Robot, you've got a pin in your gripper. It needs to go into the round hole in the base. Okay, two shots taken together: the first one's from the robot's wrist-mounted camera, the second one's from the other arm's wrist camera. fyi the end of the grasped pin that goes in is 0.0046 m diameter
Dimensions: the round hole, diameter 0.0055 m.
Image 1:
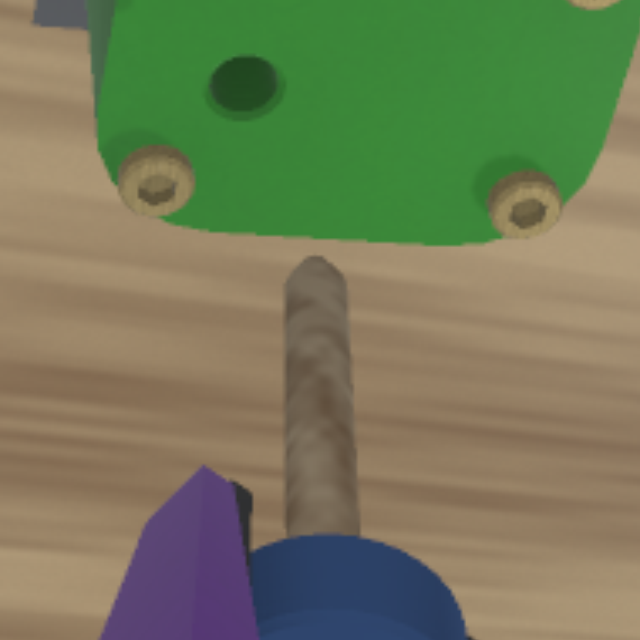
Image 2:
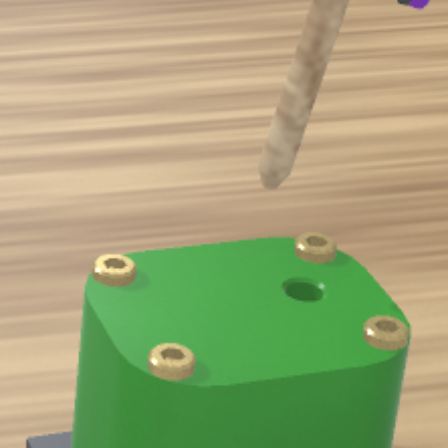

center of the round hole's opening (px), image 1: (244, 87)
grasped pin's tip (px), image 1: (315, 267)
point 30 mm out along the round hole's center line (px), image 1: (296, 360)
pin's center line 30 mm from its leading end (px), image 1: (323, 556)
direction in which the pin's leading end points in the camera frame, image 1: [0.00, -0.39, 0.92]
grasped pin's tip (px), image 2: (268, 185)
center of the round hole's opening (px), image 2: (304, 289)
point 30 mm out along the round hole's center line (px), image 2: (332, 96)
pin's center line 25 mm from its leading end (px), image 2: (321, 28)
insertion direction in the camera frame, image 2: [-0.10, 0.91, 0.40]
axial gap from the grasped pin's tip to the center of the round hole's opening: 13.9 mm
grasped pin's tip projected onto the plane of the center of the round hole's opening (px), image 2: (257, 271)
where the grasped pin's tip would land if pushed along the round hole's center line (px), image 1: (290, 150)
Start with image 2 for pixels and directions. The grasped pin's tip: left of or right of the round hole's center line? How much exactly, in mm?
left, 6.9 mm
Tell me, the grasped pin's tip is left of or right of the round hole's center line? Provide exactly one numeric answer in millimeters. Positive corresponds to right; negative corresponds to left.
-6.9
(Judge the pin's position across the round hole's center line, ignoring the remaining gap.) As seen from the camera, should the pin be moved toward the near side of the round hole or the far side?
near
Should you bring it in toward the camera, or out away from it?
In toward the camera
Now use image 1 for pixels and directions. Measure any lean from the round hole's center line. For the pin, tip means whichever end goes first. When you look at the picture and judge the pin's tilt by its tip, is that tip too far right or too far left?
The tip is too far right.
